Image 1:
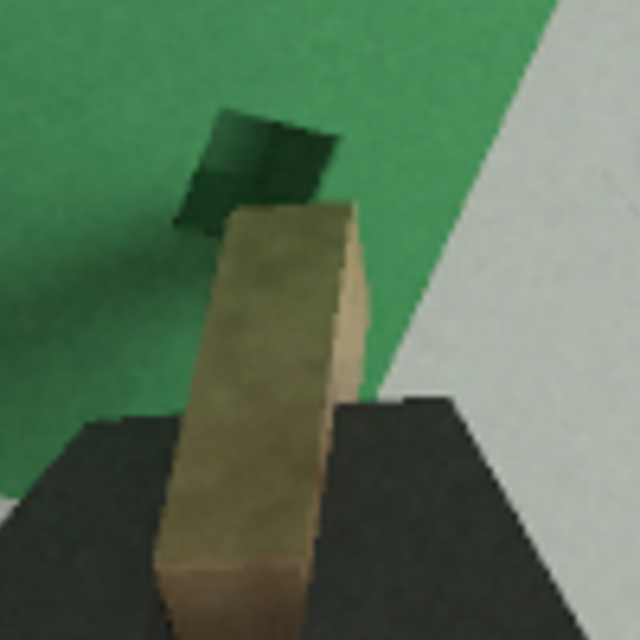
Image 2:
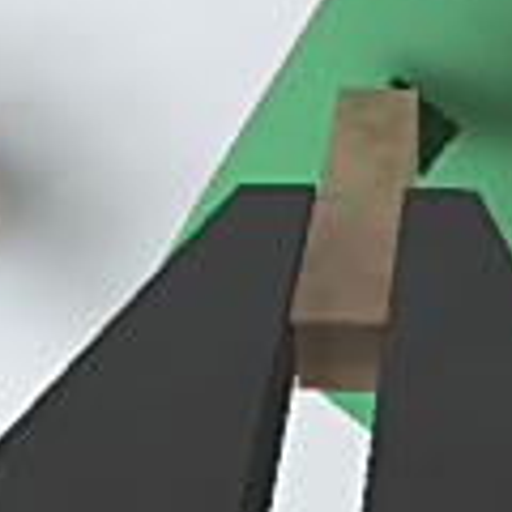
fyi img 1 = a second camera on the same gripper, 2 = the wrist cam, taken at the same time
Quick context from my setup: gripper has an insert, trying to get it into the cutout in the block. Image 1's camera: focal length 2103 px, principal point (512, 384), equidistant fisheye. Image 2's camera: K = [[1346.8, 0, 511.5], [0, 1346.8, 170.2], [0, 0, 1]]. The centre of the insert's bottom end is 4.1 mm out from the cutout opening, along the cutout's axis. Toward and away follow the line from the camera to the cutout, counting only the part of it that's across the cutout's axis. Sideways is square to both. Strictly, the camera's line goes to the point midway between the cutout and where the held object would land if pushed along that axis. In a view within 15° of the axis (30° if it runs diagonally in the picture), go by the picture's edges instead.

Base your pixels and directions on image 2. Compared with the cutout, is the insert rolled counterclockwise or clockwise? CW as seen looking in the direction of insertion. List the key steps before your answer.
Across its tip, its midline runs from (340, 118) to (418, 120)
Matched to the cutout, that would run from (345, 101) to (413, 136)
So it's rolled about 31° counterclockwise
Final answer: Counterclockwise
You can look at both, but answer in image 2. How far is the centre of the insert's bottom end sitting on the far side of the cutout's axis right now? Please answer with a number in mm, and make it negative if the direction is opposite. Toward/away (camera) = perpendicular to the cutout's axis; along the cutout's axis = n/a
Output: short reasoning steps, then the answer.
Image 2: tip at (379, 119), cutout at (409, 128)
Image 1: tip at (301, 254), cutout at (258, 182)
Let g be the gap along the axis, d the offset away from image 2's camera, and s the offset to the right in image 2
s ≈ -2.7 mm
In image 2 it looks 1.1 mm out along the axis: 0.65 g + 0.76 d + 0.01 s = 1.1
In image 1 it looks 5.0 mm out along the axis: 0.53 g - 0.53 d - 0.66 s = 5.0
Solving: g = 4.1 mm, d = -2.0 mm
Final answer: -2.0
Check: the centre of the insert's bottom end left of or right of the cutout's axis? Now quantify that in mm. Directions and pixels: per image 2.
2.7 mm left
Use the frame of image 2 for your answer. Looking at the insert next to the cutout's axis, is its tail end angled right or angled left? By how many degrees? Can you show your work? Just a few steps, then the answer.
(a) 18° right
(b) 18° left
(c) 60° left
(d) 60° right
Tip at (379, 119)
30 mm back along its center line: (345, 337)
If it were straight, that would be at (206, 308)
The difference has a component of 122.1 px right
At about 13.08 px/mm, that's 122.1 / 13.08 = 9.3 mm
Its tail end leans asin(9.3 / 30) = 18° that way, so its tip points left
Final answer: a
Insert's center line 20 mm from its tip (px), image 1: (266, 461)
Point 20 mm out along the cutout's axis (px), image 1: (356, 358)
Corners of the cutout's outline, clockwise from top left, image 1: (222, 110), (339, 139), (292, 250), (176, 225)
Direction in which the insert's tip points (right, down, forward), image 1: [0.01, -0.59, 0.81]
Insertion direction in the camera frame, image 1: [-0.36, -0.54, 0.76]
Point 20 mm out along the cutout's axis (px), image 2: (309, 242)
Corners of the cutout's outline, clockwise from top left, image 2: (395, 77), (460, 129), (422, 177), (360, 128)
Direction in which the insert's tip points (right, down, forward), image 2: [0.01, -0.59, 0.81]
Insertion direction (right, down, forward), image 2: [0.37, -0.52, 0.77]
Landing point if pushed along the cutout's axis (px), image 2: (398, 98)
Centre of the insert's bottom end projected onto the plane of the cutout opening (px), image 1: (282, 221)
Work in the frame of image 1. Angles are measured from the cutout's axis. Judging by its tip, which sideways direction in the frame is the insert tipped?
Right
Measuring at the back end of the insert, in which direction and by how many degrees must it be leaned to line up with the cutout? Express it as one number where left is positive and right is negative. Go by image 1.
-20°
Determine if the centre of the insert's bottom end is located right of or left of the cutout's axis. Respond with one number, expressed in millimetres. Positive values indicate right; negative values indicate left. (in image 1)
0.1
